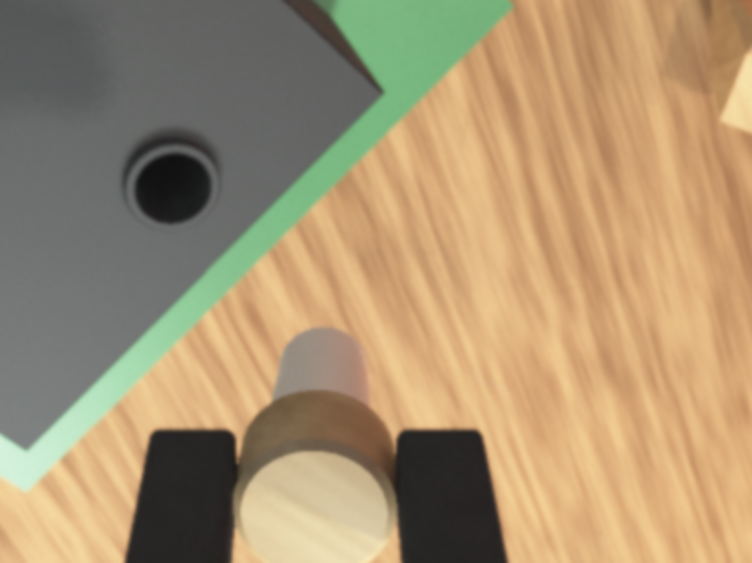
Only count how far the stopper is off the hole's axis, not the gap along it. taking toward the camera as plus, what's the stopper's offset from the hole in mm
+6.8 mm
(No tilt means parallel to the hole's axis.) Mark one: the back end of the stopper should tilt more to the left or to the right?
right
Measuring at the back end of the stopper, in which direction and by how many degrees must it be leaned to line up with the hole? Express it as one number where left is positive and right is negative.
-13°
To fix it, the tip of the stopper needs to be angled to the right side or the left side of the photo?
It needs to be angled to the left side.
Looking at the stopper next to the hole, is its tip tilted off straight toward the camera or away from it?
Its tip is tilted off away from the camera.
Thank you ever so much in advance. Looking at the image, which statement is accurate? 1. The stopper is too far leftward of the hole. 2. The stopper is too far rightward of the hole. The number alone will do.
2
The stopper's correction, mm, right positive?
-10.5 mm
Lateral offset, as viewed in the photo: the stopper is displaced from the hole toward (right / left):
Right
